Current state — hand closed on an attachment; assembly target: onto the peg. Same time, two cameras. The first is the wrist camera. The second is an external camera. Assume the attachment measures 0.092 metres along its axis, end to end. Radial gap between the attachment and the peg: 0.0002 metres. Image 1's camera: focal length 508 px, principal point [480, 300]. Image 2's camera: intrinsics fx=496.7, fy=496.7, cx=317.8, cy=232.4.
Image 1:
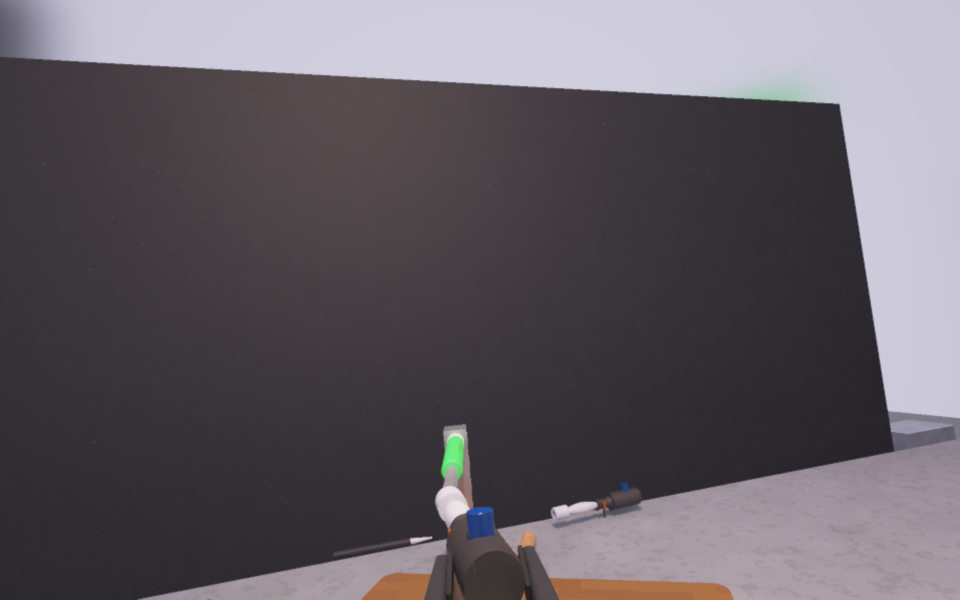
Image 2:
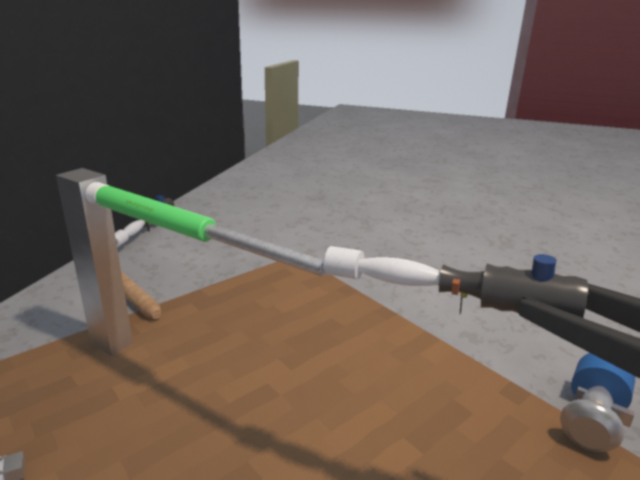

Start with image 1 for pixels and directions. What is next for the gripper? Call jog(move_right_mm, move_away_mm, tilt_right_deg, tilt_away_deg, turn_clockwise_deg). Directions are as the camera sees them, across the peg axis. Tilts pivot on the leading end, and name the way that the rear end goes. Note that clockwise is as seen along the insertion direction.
jog(-0.3, 4.1, -8, 6, 0)
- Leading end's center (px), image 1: [449, 500]
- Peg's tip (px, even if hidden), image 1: [447, 509]
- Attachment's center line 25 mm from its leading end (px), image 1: [457, 515]
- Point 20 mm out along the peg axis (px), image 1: [445, 527]
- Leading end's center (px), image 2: [328, 260]
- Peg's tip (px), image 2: [324, 269]
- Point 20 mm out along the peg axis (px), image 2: [368, 283]
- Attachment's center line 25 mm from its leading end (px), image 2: [388, 270]
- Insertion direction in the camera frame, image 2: [-0.84, -0.25, 0.48]
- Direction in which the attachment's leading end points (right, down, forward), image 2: [-0.92, -0.13, 0.38]
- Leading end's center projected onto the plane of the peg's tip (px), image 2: [326, 259]
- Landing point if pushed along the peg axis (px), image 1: [449, 499]
